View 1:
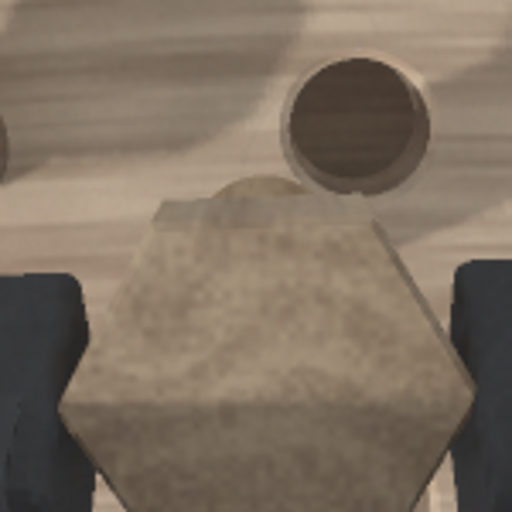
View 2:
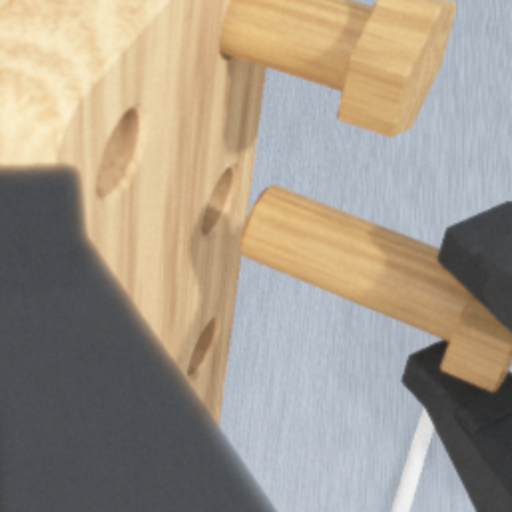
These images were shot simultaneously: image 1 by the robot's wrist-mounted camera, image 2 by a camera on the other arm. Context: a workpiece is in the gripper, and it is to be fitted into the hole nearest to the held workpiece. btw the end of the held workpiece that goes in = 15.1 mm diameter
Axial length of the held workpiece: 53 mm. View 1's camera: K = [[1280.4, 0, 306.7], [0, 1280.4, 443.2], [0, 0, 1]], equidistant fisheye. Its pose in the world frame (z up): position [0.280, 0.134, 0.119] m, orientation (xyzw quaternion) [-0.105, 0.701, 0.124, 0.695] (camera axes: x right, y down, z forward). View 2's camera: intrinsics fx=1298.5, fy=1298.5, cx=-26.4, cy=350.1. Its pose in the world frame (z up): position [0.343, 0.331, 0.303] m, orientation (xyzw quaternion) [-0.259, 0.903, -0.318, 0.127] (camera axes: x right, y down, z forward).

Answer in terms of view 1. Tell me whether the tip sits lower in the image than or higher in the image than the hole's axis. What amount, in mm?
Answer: Lower, 11 mm
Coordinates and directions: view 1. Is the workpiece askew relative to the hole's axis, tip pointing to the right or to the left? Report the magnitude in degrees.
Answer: Left, 1 degree
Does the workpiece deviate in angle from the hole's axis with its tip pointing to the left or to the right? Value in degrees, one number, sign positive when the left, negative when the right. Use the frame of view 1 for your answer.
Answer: 1
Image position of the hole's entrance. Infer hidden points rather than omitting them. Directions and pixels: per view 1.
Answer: (360, 128)
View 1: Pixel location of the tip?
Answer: (264, 248)
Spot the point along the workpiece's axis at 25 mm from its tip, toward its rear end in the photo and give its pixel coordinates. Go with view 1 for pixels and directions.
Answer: (266, 303)
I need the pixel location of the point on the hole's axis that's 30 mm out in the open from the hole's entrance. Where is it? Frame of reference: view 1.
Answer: (379, 157)
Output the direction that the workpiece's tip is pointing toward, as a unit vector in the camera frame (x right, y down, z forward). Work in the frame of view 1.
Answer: [-0.04, -0.32, 0.95]
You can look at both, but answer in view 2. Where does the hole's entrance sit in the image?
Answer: (220, 203)
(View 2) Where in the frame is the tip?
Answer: (255, 219)
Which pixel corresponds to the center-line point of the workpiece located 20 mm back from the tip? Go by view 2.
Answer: (352, 258)
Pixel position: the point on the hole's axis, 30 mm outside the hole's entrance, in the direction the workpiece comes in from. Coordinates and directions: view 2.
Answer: (357, 254)
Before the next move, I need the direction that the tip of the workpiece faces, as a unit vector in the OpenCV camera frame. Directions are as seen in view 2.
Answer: [-0.83, -0.41, 0.38]
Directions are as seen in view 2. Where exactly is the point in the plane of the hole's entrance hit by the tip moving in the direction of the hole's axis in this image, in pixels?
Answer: (199, 198)
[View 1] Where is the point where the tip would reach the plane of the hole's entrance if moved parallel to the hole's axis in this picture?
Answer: (266, 229)
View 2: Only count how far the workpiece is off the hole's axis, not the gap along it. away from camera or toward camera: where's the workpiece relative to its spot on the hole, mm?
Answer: toward camera, 15 mm
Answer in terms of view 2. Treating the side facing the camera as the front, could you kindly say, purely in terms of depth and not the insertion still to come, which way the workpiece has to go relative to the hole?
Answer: Toward the back
